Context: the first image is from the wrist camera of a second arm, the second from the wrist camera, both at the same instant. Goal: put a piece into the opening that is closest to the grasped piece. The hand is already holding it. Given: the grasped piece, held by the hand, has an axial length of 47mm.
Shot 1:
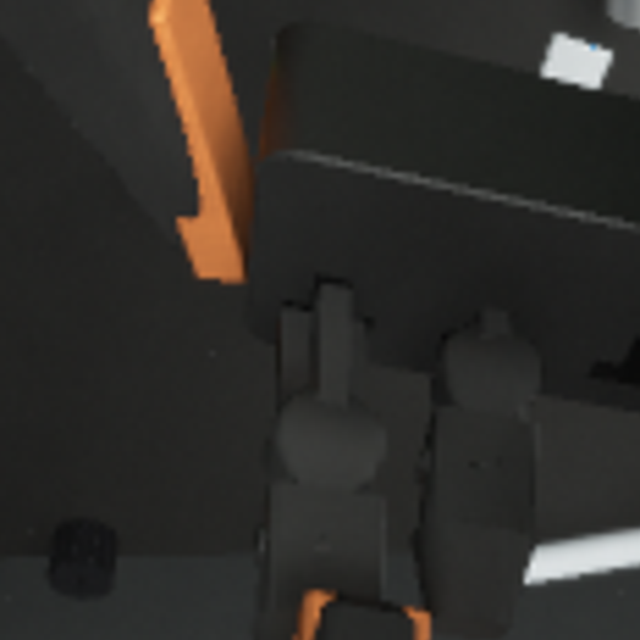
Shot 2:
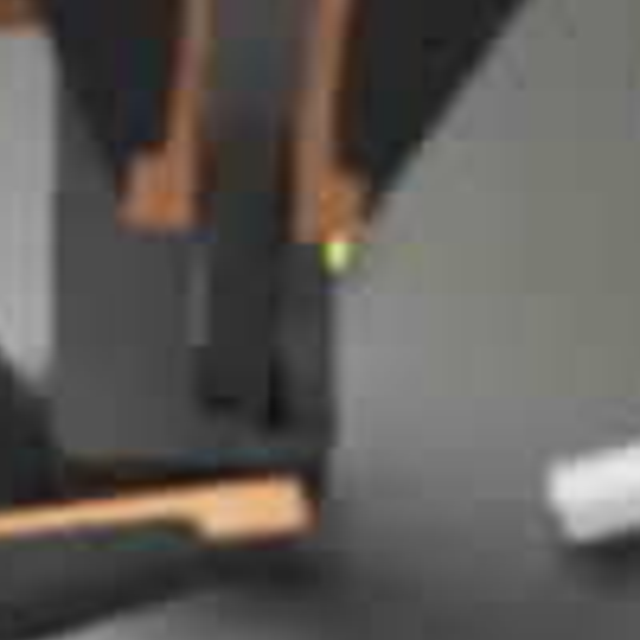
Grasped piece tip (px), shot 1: [327, 307]
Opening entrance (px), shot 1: [329, 303]
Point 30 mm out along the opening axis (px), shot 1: [300, 549]
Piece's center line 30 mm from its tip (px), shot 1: [320, 560]
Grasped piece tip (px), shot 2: [229, 389]
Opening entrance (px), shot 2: [245, 394]
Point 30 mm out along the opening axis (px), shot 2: [259, 279]
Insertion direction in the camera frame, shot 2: [-0.09, 0.22, 0.97]
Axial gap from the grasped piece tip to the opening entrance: 1.8 mm
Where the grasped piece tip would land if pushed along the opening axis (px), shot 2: [228, 395]
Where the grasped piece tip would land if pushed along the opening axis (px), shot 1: [329, 293]

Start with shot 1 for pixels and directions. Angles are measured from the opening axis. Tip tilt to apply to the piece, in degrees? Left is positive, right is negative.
-4°

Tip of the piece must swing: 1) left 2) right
2

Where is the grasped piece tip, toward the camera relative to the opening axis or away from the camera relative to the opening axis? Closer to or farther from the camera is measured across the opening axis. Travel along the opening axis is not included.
Toward
